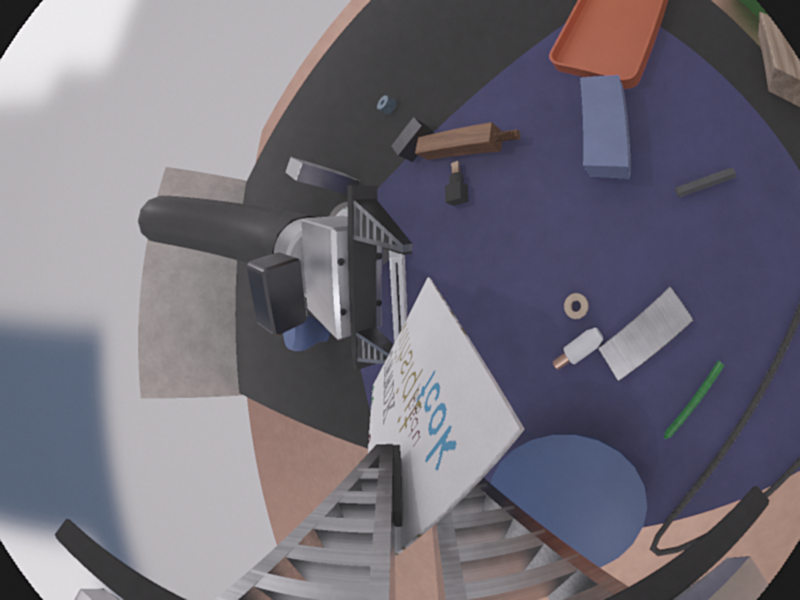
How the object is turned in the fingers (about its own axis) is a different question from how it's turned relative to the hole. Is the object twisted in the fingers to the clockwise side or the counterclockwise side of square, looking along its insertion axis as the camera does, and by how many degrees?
the clockwise side, 28 degrees
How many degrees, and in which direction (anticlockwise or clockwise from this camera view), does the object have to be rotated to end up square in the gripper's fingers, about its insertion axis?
28°, anticlockwise
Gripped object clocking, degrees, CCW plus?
-28°
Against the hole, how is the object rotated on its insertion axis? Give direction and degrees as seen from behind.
Clockwise 28°
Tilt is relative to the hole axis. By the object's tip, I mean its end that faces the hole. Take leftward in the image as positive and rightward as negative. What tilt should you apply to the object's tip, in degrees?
-2°
